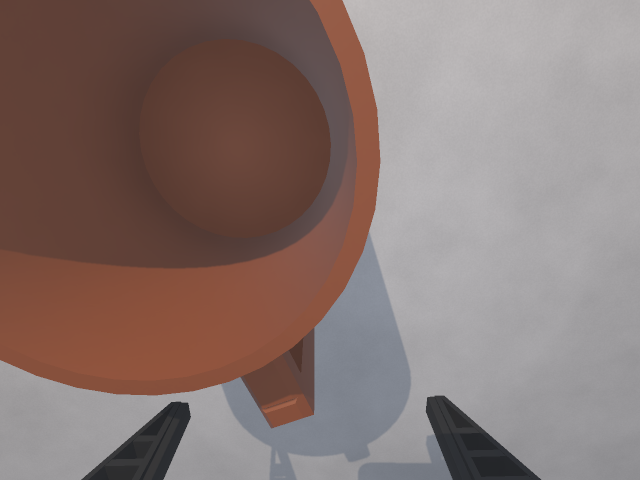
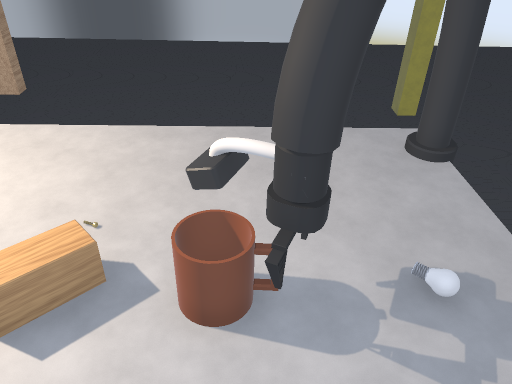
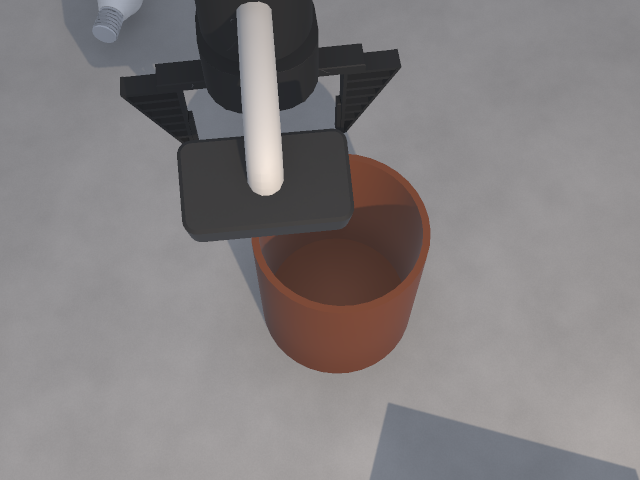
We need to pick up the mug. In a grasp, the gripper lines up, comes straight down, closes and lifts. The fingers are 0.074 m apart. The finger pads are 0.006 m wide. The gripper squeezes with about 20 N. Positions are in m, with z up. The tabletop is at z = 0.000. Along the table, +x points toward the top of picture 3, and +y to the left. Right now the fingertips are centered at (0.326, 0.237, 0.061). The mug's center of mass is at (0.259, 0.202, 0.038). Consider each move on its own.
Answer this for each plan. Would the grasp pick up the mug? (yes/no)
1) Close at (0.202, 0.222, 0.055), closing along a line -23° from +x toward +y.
yes
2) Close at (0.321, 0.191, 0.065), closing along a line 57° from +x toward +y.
no
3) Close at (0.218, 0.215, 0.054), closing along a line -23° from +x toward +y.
yes
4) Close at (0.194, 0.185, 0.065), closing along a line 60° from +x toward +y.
no
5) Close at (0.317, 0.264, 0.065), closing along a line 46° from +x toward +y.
no
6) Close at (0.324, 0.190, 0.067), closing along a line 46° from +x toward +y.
no
